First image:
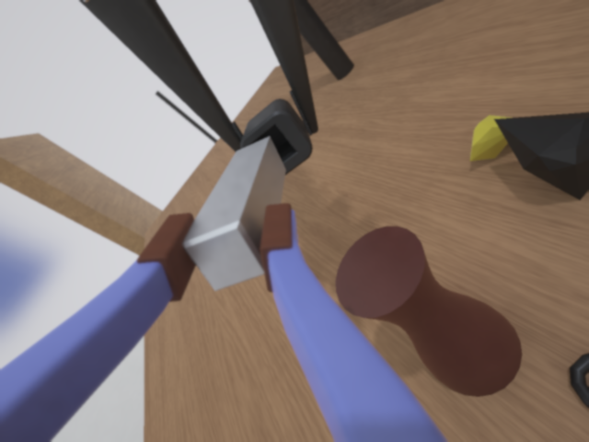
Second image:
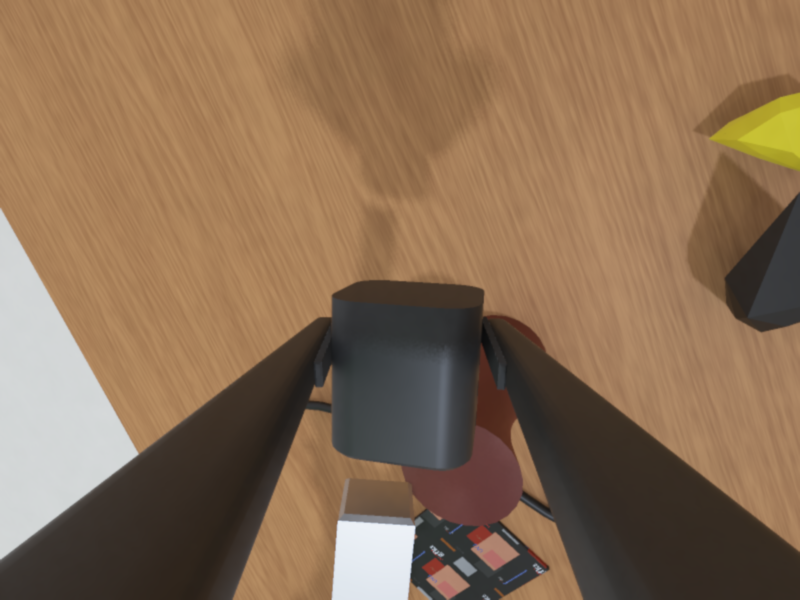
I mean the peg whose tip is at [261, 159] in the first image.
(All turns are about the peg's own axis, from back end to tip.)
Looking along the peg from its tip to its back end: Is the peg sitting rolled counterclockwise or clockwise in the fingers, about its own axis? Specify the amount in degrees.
clockwise, 18 degrees
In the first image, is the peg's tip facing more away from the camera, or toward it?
away
